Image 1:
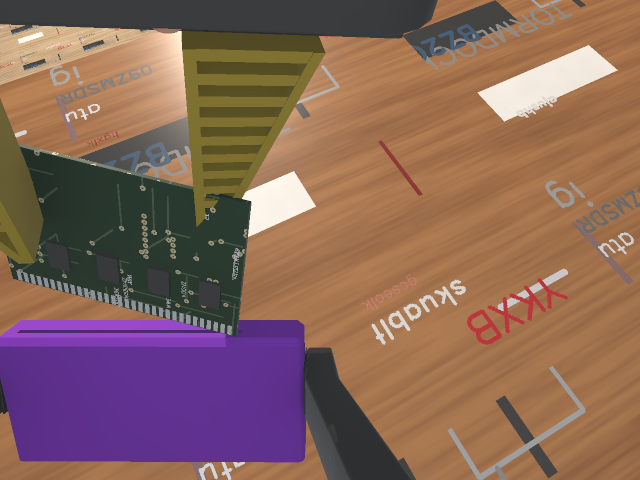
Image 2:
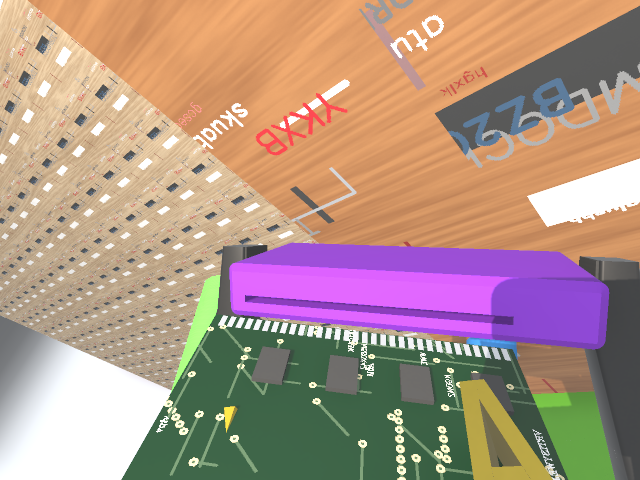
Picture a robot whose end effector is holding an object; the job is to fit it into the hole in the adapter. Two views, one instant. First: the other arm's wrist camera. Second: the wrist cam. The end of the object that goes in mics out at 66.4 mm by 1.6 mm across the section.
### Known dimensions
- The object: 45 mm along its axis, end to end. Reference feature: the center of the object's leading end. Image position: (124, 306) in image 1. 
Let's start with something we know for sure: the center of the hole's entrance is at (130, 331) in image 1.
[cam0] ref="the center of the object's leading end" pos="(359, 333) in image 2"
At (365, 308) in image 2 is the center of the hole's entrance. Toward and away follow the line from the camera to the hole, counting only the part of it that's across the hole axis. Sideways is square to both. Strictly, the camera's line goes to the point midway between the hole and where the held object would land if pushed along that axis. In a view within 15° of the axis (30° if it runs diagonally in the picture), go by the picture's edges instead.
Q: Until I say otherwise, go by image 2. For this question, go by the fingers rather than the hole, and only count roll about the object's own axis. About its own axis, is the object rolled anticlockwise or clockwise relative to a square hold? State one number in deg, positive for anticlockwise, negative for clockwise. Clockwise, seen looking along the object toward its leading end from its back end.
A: -23
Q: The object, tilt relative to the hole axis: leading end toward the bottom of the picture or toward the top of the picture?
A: Up
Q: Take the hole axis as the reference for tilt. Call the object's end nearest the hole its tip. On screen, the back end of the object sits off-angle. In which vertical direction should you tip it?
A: Up
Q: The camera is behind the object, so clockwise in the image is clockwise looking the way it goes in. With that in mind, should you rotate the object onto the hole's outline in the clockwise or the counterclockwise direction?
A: Rotate it in the counterclockwise direction.
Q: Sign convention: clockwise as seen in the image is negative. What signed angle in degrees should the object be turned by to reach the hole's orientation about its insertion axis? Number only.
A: 8
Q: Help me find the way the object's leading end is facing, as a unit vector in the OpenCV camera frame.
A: [0.12, -0.44, 0.89]
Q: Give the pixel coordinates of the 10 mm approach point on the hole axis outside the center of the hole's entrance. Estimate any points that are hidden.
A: (355, 321)
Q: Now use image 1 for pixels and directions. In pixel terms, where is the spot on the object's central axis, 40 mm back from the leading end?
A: (113, 185)
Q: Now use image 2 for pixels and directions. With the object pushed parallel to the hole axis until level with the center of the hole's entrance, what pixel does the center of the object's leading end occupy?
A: (368, 320)
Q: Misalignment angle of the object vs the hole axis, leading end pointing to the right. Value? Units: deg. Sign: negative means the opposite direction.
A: -11
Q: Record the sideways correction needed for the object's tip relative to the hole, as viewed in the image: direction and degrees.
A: Right, 11°
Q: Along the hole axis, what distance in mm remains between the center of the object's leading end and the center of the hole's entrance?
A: 9.6 mm
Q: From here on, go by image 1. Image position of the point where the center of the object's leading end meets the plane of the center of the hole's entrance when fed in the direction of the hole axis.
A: (129, 336)
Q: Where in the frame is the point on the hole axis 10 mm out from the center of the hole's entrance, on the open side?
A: (125, 300)
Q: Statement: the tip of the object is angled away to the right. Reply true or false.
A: false
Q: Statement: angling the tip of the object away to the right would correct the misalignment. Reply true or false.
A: true
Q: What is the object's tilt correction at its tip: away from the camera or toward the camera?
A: The tip needs 21° toward the camera.
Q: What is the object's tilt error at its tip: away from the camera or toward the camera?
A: The tip is off by 21° away from the camera.
